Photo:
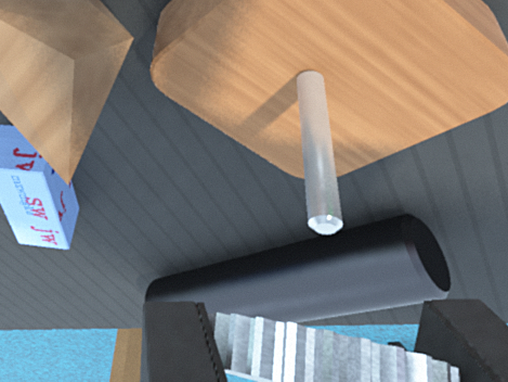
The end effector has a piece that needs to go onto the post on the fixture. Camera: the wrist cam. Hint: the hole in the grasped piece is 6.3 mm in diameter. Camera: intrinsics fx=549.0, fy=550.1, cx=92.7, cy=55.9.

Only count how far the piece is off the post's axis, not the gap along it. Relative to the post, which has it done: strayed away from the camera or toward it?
away

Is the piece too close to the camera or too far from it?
Too far

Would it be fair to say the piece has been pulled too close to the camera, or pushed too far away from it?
pushed

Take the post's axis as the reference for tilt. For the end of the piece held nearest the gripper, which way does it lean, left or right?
left

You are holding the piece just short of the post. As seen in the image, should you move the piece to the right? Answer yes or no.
Yes

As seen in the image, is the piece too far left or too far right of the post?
Too far left

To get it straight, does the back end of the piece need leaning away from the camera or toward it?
Toward the camera
